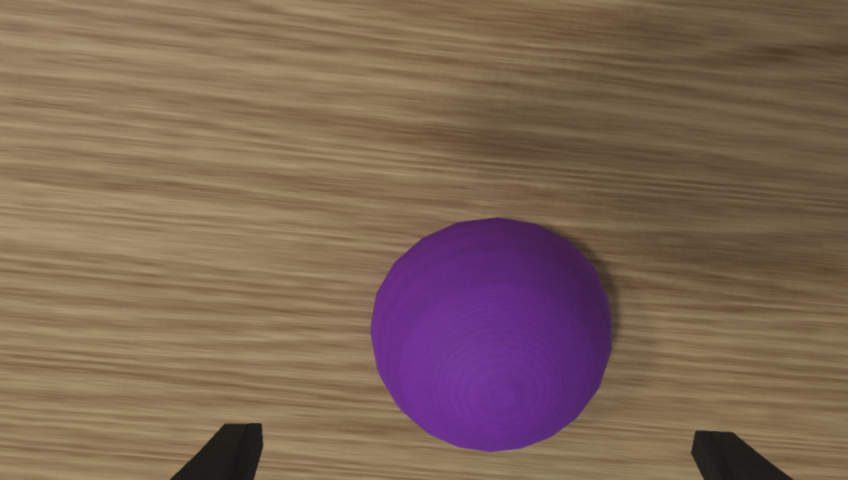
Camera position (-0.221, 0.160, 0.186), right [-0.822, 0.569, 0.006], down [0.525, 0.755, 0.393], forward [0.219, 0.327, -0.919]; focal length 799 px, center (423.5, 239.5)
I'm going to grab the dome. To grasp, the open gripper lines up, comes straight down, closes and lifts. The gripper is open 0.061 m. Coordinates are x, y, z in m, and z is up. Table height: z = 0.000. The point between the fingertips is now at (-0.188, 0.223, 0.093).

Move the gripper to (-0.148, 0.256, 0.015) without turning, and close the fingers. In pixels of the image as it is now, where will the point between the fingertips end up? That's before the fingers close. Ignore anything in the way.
(400, 409)

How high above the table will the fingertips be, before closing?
0.015 m

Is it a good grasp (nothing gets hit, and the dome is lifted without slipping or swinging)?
No
